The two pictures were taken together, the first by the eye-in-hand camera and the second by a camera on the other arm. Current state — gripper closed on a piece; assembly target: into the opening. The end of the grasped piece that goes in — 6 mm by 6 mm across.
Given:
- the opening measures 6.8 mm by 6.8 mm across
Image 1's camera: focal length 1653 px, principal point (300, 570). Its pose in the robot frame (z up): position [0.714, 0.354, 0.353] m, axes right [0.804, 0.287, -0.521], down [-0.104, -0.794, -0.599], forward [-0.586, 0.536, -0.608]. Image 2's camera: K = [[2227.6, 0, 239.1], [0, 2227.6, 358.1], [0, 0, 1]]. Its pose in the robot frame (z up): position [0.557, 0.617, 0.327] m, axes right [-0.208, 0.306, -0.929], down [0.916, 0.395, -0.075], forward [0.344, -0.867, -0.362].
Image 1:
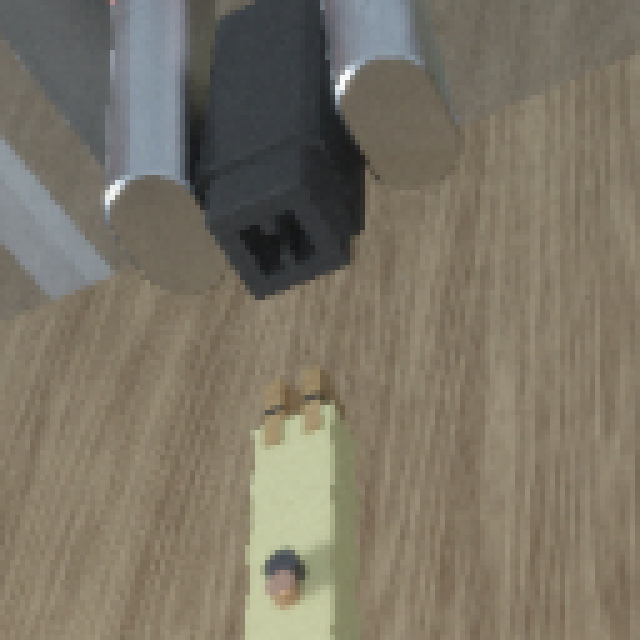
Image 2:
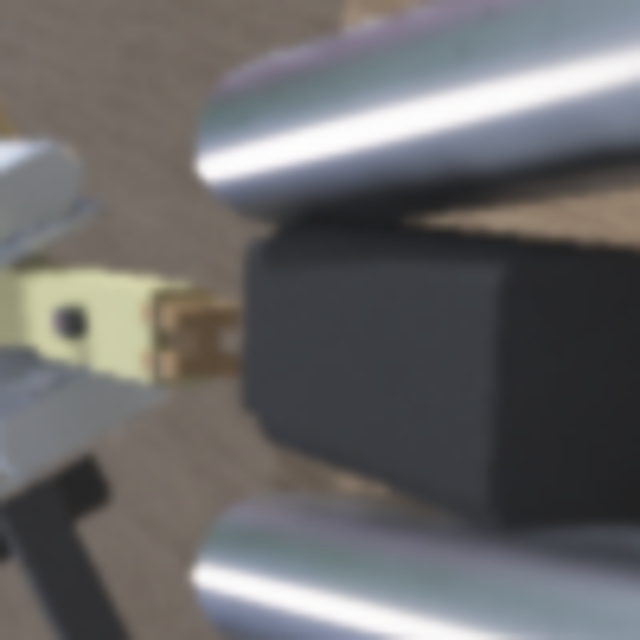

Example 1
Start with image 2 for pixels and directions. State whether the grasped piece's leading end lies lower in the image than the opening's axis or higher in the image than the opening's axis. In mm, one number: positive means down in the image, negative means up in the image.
3.5
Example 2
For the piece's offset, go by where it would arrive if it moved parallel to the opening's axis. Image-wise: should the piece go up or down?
Up
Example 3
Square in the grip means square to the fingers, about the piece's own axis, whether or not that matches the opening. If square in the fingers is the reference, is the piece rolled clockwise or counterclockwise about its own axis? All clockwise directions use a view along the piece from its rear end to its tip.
counterclockwise
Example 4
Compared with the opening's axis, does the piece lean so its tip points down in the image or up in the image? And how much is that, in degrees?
up, 1°
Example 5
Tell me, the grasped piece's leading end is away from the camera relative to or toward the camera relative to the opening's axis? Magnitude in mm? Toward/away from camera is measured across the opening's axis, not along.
away, 1.8 mm
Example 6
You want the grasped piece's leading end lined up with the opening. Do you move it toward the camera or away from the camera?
toward
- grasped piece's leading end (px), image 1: (305, 394)
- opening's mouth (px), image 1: (278, 244)
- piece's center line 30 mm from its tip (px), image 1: (302, 619)
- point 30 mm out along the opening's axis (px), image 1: (265, 426)
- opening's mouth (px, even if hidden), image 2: (322, 325)
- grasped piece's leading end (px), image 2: (208, 342)
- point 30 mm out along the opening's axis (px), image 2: (185, 293)
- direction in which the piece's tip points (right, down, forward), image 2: [0.35, 0.08, -0.93]
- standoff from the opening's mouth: 26.3 mm
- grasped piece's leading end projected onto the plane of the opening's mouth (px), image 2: (331, 378)
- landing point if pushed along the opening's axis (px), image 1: (313, 237)
